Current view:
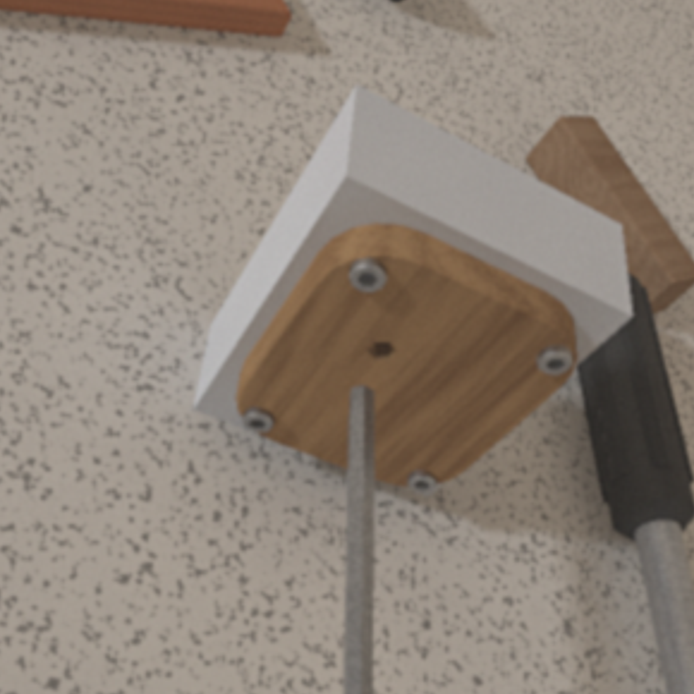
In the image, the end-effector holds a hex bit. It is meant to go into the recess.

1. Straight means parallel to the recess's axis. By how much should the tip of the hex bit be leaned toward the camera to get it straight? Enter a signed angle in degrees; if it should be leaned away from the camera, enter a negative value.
-2°

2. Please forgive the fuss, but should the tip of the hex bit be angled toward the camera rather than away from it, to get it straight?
No

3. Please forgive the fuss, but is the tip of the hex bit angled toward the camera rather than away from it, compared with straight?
Yes

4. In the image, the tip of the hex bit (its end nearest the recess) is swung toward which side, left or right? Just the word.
left

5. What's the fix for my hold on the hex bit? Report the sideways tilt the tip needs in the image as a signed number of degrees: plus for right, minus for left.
3°

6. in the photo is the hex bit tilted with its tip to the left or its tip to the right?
left

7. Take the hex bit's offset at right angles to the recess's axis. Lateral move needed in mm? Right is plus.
2.5 mm

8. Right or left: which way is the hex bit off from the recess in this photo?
It's off to the left.

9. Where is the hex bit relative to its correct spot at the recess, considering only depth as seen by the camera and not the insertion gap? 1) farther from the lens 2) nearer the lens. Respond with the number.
1
